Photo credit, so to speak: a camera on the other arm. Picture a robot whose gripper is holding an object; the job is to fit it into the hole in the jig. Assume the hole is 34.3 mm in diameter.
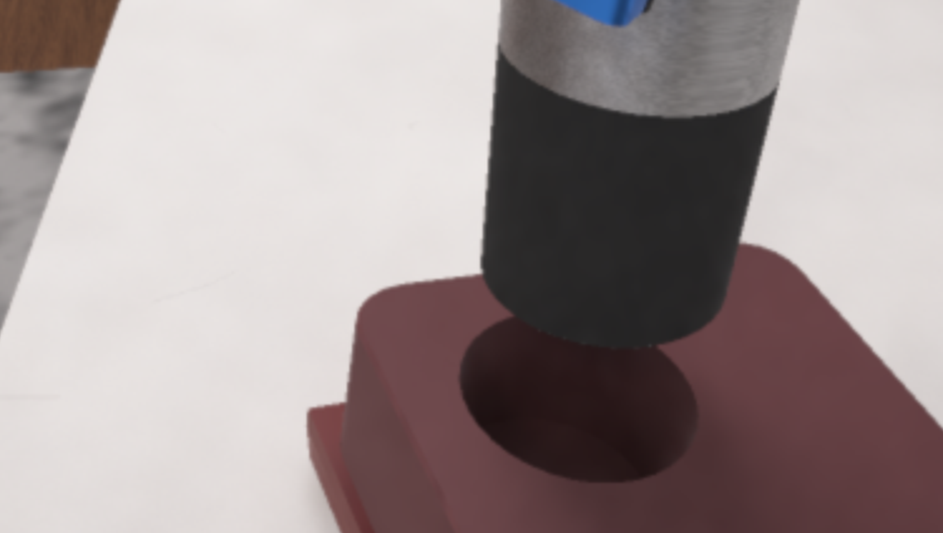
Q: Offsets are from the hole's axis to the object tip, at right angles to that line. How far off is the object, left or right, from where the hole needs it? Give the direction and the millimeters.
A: 1.8 mm left

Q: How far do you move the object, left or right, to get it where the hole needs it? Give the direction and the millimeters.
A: 1.8 mm right

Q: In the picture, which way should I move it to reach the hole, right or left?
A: right

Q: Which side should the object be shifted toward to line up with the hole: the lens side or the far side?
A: the lens side

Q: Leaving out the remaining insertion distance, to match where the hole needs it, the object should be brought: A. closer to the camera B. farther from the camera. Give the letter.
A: A

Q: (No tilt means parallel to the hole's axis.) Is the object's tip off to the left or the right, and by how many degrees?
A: The right, 6°
